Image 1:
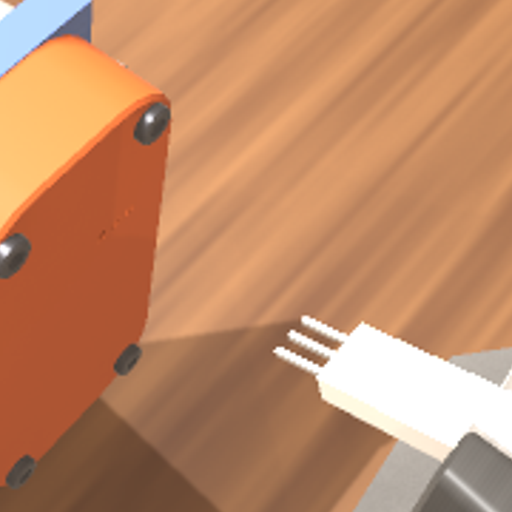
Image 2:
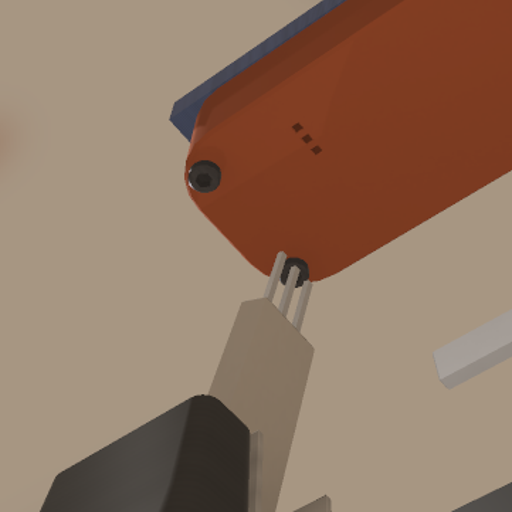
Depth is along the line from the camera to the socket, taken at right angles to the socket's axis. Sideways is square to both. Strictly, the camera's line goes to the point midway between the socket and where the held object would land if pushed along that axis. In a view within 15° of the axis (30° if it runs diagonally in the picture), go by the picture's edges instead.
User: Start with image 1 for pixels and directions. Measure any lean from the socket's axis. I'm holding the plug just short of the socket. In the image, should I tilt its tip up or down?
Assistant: Up

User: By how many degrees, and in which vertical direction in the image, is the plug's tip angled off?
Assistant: 10.0° down

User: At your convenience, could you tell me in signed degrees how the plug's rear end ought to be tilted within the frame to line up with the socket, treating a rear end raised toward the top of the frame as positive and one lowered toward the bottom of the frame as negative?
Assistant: -10.0°

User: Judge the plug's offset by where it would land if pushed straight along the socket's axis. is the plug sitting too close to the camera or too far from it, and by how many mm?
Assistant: too close to the camera, 1.5 mm

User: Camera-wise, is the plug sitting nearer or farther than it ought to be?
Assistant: nearer

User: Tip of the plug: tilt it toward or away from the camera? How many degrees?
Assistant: Toward, 18.7°

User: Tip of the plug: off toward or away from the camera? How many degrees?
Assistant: Away, 18.7°

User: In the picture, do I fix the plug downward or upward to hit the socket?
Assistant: Fix it downward in the picture.

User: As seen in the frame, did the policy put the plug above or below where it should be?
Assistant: Above

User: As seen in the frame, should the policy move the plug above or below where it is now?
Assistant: Below
